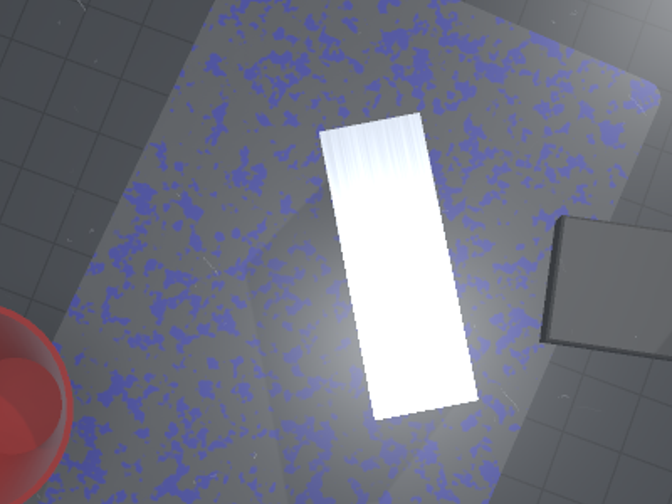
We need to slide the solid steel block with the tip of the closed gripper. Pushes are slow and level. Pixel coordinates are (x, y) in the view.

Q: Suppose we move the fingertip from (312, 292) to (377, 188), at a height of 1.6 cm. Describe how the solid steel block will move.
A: It slides, and turns clockwise by about 25° (seen from above).
